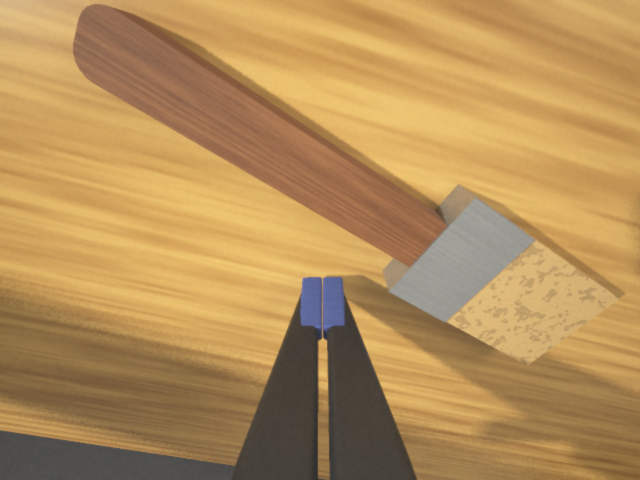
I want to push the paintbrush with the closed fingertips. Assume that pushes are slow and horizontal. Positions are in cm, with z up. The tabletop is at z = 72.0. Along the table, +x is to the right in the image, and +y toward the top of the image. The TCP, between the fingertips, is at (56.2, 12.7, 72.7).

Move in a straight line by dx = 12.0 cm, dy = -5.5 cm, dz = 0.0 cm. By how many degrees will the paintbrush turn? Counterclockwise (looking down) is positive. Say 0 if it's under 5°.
0

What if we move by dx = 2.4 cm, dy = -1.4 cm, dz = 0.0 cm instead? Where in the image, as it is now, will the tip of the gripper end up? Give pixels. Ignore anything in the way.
(384, 312)

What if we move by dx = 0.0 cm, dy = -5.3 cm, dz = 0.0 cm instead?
(322, 379)

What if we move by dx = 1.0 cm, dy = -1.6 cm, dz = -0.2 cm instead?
(346, 311)

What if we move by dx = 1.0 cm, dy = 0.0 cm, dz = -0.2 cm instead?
(350, 279)

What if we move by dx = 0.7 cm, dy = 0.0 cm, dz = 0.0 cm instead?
(341, 283)
